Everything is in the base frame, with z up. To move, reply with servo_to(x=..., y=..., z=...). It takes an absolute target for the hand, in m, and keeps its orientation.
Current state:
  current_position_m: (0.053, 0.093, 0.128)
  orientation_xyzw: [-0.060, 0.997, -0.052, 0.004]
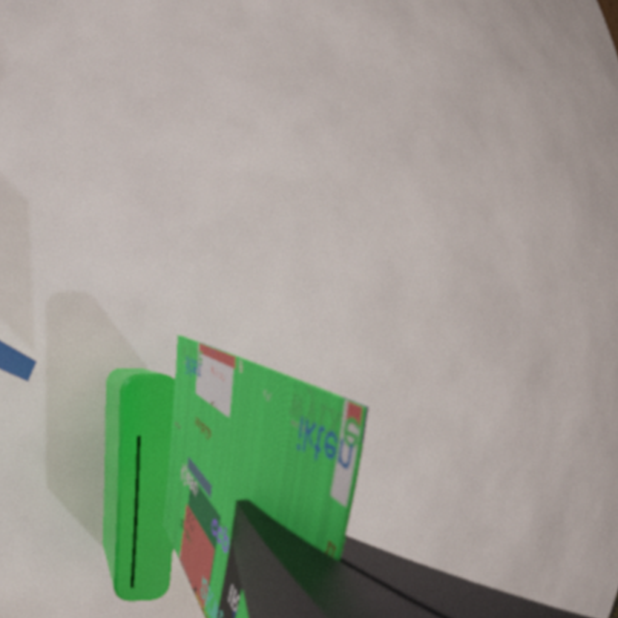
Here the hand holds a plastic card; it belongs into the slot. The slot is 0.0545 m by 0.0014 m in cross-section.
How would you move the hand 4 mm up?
servo_to(x=0.053, y=0.093, z=0.132)

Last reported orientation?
[-0.060, 0.997, -0.052, 0.004]
